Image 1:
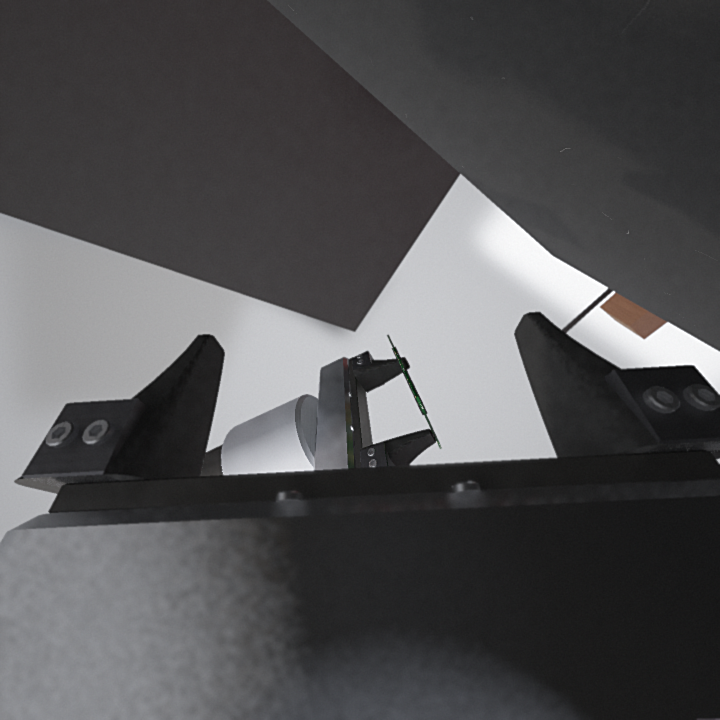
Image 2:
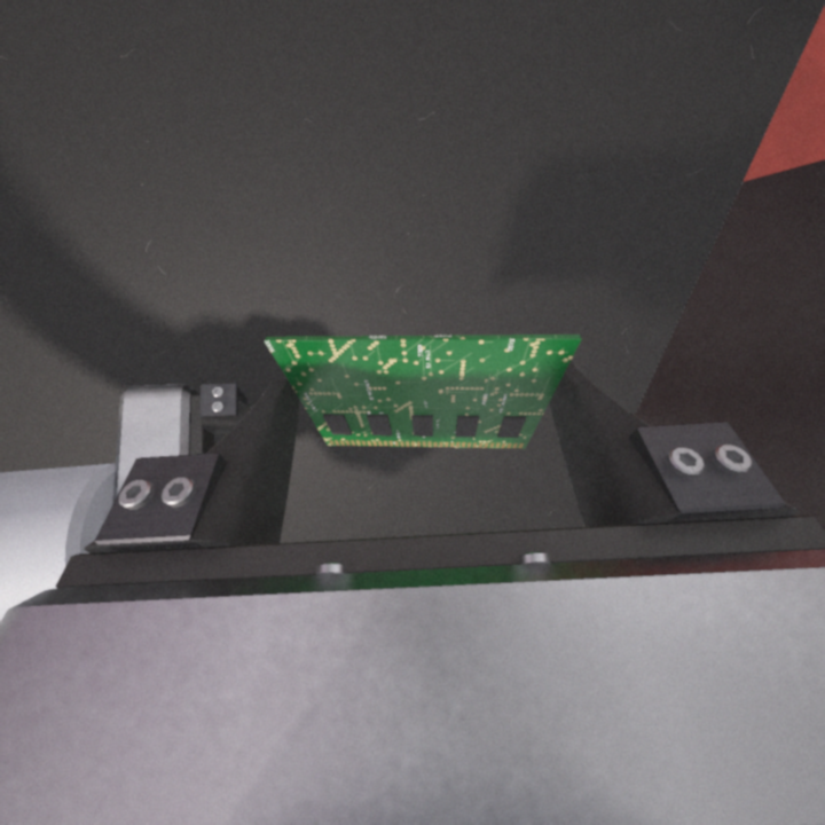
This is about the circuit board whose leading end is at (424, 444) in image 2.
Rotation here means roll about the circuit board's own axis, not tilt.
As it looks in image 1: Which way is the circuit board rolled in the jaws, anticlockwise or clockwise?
Anticlockwise
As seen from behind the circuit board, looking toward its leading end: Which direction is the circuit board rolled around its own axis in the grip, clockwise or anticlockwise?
Clockwise
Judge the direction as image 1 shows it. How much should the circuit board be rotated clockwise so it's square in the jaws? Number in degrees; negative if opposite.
5
